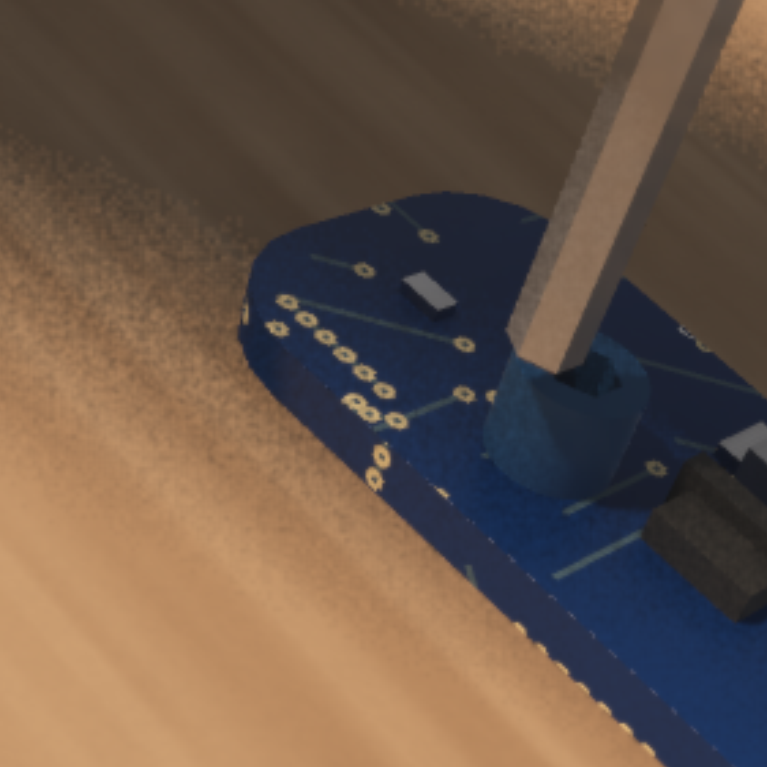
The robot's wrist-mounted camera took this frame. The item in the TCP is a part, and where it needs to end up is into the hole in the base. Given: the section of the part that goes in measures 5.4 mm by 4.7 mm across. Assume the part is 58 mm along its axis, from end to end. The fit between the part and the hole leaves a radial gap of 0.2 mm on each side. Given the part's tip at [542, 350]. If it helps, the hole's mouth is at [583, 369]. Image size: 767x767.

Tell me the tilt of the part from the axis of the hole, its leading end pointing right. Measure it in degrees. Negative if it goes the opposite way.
-1.1
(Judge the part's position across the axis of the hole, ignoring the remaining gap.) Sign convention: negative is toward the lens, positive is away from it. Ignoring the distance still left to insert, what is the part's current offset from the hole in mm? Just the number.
-5
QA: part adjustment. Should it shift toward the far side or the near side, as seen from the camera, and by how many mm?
Far side, 5 mm
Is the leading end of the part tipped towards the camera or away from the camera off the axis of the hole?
towards
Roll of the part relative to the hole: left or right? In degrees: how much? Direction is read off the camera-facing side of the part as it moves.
right, 0.1 degrees
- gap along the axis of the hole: 4 mm
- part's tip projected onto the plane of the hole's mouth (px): [525, 393]
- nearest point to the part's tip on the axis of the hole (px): [600, 327]
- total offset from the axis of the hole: 6 mm
